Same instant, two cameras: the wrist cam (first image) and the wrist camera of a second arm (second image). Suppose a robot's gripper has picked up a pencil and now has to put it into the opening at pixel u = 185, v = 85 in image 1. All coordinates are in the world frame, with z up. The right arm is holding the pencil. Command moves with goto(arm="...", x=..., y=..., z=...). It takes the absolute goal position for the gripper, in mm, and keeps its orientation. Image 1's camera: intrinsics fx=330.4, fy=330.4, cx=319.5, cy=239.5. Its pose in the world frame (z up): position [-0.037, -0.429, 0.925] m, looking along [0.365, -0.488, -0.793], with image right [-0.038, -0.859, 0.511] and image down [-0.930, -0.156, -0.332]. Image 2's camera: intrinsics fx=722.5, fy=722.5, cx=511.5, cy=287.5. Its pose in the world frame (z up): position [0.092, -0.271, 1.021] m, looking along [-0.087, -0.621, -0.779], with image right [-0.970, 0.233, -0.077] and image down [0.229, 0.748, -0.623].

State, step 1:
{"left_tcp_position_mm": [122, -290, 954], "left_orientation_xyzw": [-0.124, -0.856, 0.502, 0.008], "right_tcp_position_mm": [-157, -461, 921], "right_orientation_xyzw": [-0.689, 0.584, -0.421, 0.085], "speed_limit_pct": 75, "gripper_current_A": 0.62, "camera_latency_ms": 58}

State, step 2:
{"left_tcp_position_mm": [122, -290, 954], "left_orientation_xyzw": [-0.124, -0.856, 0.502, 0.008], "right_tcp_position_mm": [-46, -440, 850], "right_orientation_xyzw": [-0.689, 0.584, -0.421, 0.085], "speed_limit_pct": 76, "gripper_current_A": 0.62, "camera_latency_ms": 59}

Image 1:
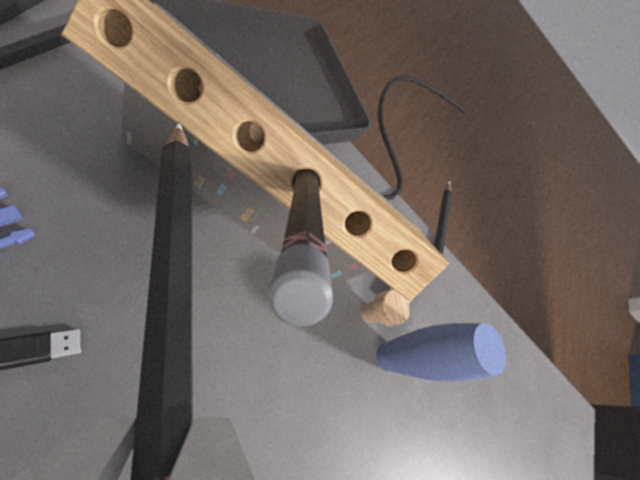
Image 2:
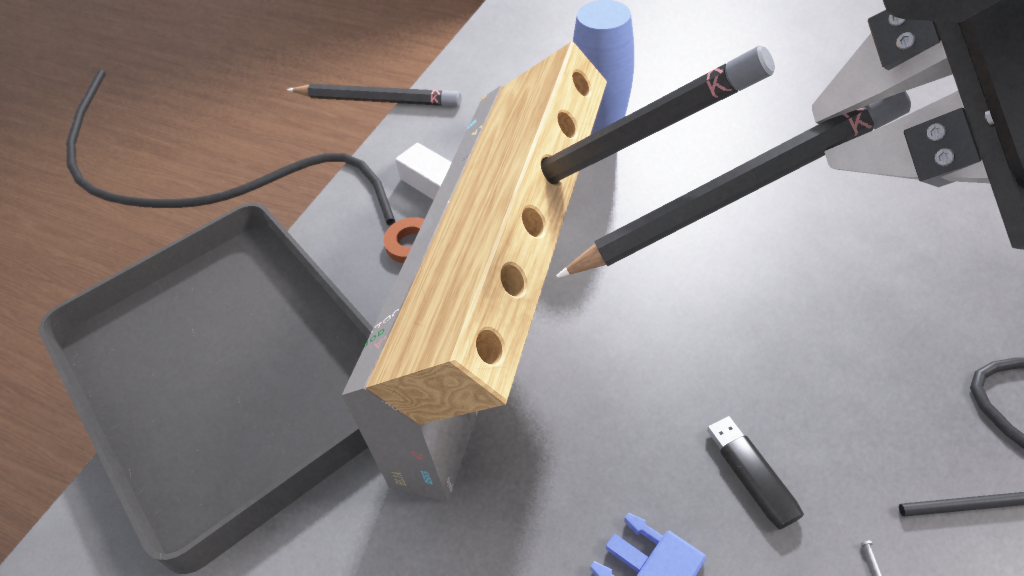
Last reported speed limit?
76%
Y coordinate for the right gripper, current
-440 mm
